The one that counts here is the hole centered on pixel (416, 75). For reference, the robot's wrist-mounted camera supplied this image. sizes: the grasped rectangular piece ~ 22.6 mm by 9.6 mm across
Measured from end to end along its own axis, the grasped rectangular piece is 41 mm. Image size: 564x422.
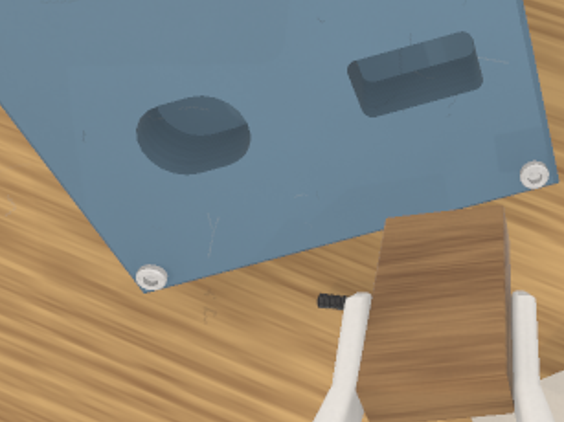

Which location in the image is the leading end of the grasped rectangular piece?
(448, 231)

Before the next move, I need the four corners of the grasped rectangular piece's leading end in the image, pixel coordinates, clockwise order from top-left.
(384, 218), (503, 204), (510, 243), (396, 256)

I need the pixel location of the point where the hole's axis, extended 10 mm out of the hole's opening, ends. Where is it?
(419, 98)

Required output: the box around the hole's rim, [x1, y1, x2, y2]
[343, 28, 485, 119]

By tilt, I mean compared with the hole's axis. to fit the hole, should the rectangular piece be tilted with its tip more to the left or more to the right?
left

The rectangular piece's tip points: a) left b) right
b

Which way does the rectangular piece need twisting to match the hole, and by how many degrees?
Counterclockwise, 4°

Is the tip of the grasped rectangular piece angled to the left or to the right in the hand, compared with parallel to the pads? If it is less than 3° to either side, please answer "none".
none

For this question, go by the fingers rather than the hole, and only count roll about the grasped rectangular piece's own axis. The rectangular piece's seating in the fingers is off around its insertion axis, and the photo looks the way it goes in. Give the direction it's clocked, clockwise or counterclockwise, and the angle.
counterclockwise, 8°

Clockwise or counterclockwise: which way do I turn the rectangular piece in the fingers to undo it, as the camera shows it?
clockwise

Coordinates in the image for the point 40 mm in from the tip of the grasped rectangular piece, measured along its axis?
(436, 396)

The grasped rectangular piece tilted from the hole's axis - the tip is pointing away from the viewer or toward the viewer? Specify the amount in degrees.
toward, 1°

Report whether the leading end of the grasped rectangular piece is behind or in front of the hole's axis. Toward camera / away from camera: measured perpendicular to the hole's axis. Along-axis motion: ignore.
behind

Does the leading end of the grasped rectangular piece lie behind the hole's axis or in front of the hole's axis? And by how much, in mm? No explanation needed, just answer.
behind, 19.7 mm

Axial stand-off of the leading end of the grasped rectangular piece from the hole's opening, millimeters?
26.7 mm

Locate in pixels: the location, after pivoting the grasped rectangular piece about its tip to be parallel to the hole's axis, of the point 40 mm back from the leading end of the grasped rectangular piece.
(471, 389)

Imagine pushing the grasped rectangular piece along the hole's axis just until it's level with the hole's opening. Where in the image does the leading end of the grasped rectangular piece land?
(437, 158)

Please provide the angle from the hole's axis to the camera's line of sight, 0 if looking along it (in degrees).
25°

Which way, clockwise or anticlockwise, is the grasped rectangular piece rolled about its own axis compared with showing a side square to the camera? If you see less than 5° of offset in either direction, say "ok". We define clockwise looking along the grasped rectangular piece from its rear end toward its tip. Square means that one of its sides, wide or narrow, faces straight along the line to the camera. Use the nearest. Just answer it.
anticlockwise

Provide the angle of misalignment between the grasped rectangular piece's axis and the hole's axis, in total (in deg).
8°
